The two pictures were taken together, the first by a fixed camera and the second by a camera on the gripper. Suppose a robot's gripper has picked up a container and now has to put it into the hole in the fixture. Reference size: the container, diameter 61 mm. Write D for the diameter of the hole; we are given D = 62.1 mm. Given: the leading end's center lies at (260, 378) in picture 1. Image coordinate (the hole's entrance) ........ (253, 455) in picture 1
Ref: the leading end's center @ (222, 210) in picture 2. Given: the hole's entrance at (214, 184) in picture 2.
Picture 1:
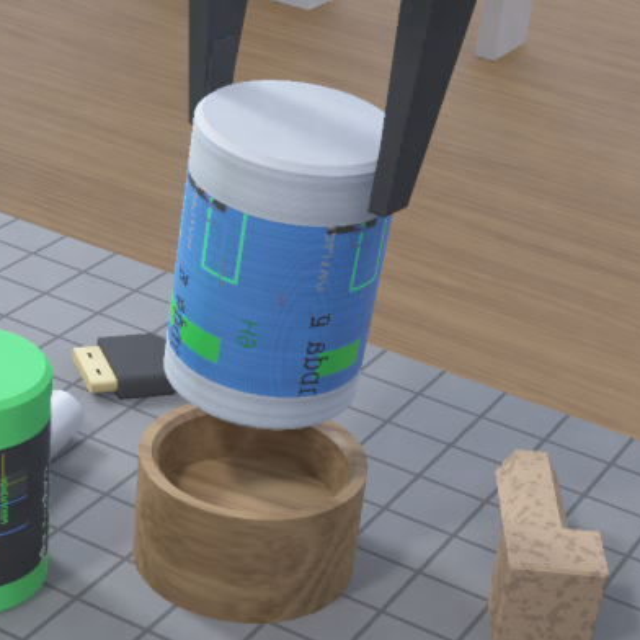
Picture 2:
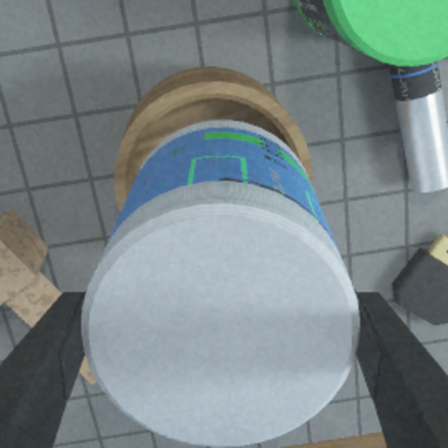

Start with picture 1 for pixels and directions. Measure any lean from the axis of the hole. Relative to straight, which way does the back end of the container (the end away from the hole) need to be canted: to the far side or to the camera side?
Far side
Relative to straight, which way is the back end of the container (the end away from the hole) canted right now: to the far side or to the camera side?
Camera side
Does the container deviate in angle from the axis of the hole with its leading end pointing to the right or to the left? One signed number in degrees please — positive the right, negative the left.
-3
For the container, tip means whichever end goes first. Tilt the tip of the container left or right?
Right
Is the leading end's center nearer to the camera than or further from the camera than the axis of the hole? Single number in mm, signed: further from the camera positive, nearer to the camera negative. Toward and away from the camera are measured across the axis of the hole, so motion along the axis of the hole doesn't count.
1.3
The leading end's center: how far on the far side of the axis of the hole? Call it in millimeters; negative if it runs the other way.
1.3
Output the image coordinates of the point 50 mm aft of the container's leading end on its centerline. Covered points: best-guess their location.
(283, 236)
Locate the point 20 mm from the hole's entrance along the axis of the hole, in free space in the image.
(259, 401)
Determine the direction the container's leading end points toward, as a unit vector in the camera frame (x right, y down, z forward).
[-0.14, 0.80, 0.58]
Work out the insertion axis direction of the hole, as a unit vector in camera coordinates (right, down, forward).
[-0.10, 0.83, 0.55]
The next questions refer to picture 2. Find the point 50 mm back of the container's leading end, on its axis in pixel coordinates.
(221, 271)
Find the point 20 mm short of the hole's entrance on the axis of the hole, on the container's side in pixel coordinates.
(217, 201)
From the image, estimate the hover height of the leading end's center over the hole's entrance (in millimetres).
27.6 mm
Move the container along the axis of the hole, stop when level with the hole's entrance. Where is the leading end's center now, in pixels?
(217, 186)
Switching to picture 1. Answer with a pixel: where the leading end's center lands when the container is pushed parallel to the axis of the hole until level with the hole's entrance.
(252, 452)
